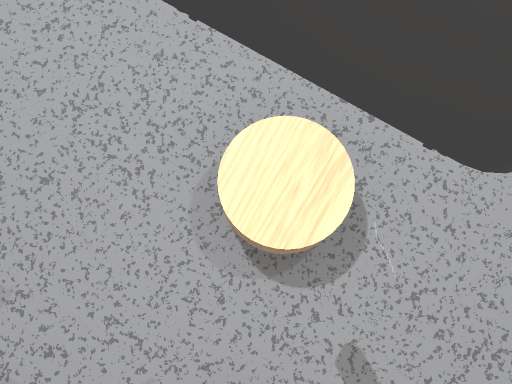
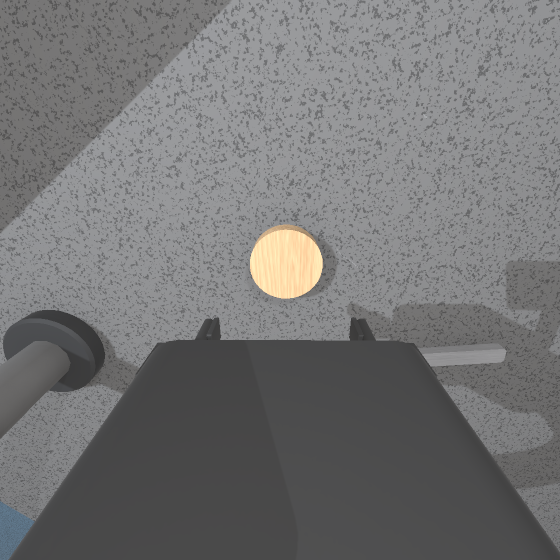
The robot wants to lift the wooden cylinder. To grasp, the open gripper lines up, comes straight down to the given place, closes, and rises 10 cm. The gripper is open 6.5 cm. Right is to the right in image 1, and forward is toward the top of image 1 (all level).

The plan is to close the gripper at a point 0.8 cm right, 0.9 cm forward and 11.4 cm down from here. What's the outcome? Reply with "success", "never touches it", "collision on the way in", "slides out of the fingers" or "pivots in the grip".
success
